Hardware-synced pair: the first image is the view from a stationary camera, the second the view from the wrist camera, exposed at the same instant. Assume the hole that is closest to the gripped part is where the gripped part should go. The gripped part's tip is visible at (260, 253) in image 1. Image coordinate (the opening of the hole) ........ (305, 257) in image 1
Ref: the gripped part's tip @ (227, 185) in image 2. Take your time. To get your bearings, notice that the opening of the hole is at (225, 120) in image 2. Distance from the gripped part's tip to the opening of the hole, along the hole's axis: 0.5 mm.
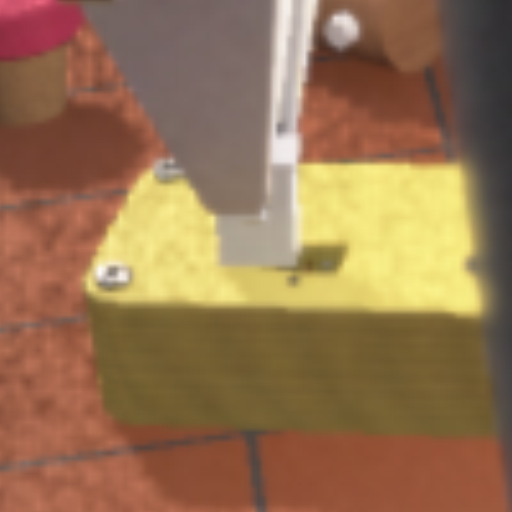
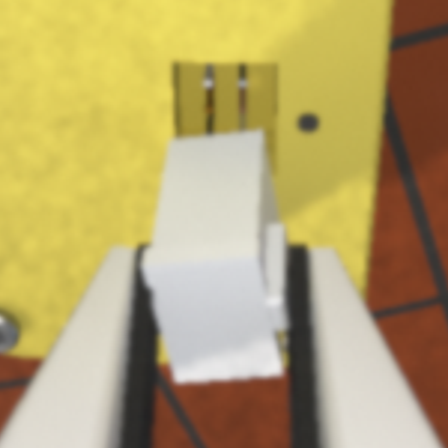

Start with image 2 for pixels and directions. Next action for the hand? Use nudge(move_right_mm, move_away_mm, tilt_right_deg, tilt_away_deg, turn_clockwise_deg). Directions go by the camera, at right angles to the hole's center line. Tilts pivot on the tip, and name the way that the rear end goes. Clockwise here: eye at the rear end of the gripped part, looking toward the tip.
nudge(-0.4, -7.1, 2, 3, 9)

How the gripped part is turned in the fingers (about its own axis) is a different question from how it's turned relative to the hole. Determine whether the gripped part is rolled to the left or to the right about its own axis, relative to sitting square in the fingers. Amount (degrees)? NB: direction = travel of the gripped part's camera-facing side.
9° left
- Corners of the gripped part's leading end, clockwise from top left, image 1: (223, 241), (300, 239), (296, 266), (218, 268)
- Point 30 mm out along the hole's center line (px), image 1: (283, 85)
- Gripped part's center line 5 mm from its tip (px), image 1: (257, 225)
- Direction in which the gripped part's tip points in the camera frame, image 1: [0.03, 0.87, 0.50]
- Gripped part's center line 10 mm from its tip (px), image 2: (220, 256)
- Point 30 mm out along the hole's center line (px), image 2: (212, 380)
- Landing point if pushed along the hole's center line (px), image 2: (227, 181)
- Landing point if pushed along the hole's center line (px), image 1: (260, 256)

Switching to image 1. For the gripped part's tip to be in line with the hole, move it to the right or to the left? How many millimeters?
6.9 mm right

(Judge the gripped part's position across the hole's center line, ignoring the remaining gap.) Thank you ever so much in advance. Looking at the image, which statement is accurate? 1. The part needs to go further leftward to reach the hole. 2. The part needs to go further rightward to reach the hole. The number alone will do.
2

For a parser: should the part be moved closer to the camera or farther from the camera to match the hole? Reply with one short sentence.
It should be moved closer to the camera.

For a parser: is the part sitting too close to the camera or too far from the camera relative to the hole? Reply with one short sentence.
It is too far from the camera.
